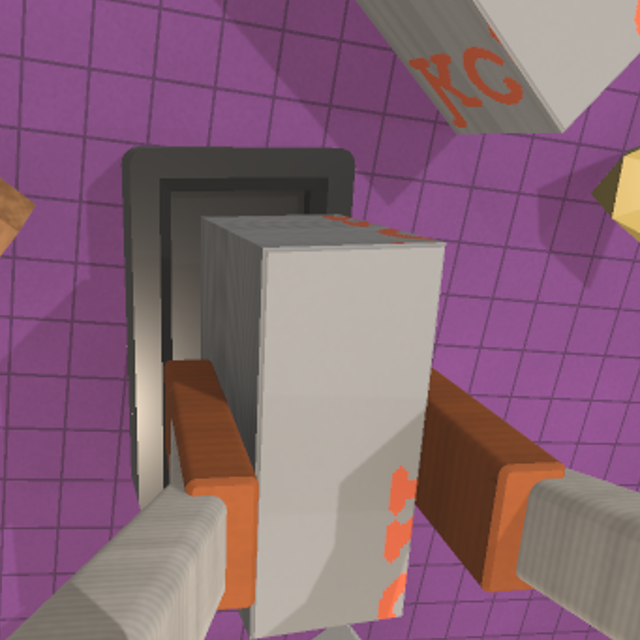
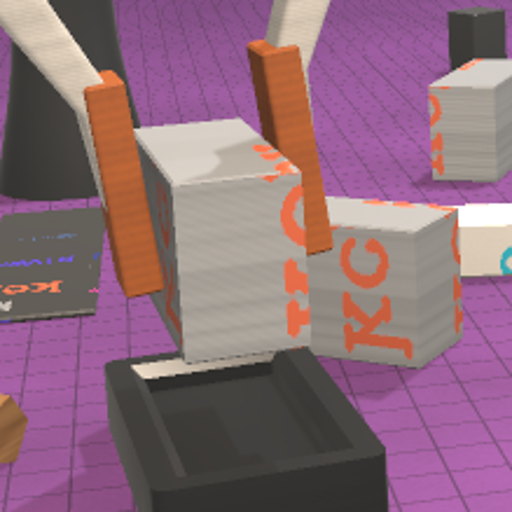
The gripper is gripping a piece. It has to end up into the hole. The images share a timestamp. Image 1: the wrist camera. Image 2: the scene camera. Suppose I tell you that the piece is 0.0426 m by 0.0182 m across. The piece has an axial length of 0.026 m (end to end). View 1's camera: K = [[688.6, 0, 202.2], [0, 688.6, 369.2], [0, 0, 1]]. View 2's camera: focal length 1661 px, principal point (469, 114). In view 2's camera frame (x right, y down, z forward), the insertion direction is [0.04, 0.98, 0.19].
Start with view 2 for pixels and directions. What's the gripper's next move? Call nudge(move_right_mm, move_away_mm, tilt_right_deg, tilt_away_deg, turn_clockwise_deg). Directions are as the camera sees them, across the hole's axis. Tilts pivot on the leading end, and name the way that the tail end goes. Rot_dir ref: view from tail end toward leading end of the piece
nudge(0.9, 0.3, 0, 0, 0)

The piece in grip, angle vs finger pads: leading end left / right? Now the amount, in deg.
7 deg left

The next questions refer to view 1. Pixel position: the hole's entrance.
(242, 343)

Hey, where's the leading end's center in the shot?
(264, 374)

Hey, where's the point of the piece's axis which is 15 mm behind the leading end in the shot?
(303, 415)

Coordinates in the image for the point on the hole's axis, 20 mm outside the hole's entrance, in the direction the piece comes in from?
(283, 386)

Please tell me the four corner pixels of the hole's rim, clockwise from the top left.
(173, 192), (315, 191), (299, 468), (175, 481)

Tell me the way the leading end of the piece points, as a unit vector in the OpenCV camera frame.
[-0.22, -0.31, 0.92]

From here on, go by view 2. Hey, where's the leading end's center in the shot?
(221, 314)

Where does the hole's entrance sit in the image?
(233, 403)

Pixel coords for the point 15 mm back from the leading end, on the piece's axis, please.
(214, 219)

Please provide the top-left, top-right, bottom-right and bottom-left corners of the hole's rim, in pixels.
(143, 367), (270, 349), (337, 445), (189, 469)

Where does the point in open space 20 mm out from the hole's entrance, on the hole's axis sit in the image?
(225, 280)

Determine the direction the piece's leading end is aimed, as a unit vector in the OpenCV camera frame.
[0.04, 0.98, 0.19]

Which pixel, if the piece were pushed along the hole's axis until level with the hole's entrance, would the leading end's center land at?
(227, 404)

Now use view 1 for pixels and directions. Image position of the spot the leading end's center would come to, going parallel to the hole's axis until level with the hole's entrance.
(236, 344)
